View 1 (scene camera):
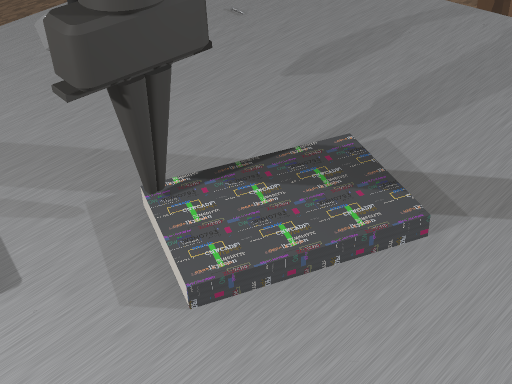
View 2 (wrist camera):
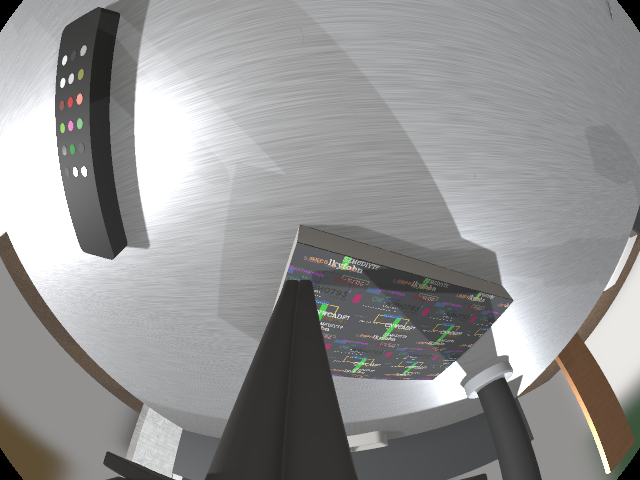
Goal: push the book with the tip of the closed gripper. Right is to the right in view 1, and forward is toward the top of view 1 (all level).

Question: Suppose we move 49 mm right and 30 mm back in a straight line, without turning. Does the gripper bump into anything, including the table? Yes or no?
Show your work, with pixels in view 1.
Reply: Path of the gripper's tip: [155, 190] to [215, 211]
Height above the table: 28 mm to 28 mm
Nothing is in the way.
Answer: No
